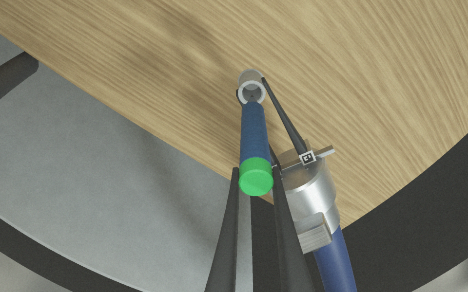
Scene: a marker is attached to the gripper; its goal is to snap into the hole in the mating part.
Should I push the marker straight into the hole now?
Yes. It's lined up and straight, so push it straight in.

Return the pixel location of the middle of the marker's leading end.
(251, 96)

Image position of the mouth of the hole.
(251, 93)

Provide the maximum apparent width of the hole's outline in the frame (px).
20 px

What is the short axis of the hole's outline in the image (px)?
18 px

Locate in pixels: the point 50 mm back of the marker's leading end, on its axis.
(253, 118)

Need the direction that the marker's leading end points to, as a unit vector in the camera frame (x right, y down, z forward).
[0.04, -0.53, 0.85]

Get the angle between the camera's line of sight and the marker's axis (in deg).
21°

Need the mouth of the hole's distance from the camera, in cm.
26.3 cm

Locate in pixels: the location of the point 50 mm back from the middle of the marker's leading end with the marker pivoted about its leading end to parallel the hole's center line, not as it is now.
(253, 118)

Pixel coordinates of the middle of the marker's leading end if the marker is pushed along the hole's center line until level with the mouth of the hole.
(251, 93)

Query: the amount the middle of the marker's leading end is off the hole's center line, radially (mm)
0.0 mm

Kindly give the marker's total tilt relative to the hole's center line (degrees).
0°
